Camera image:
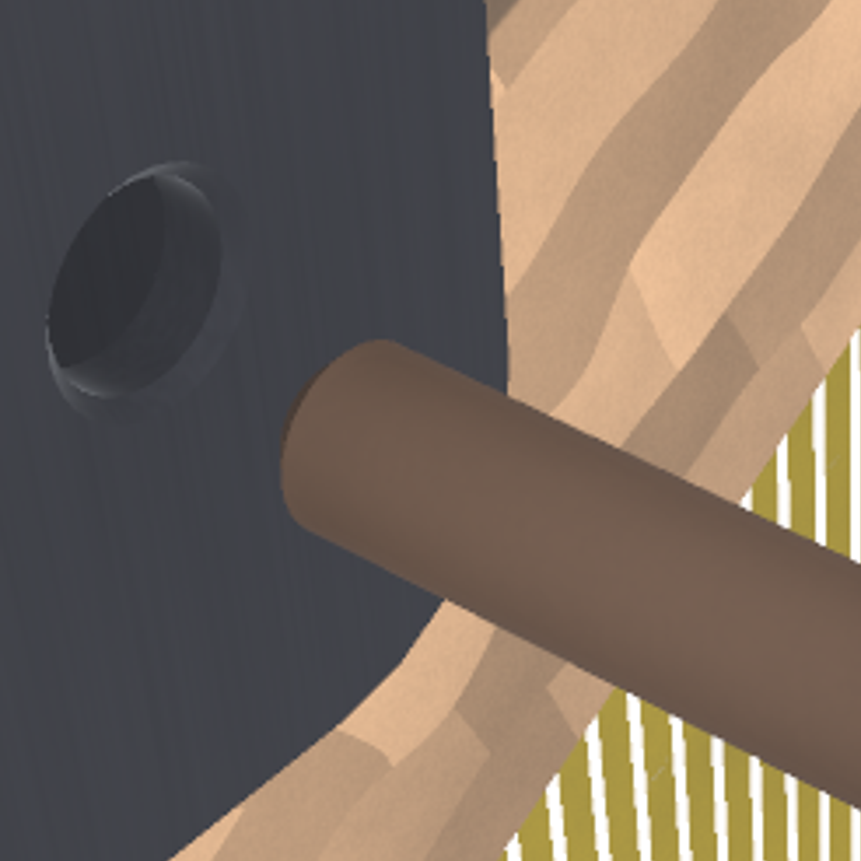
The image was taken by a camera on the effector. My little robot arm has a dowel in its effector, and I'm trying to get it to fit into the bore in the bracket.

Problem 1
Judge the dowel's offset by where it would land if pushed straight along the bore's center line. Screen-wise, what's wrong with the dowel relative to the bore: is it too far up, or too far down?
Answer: It's too far down on the screen.
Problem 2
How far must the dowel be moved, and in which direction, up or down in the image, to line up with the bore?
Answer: 2.3 mm up
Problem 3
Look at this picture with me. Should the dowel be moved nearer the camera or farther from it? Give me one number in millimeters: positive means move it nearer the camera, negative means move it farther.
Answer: +5.6 mm
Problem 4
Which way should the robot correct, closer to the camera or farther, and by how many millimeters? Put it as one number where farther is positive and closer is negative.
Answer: -5.6 mm
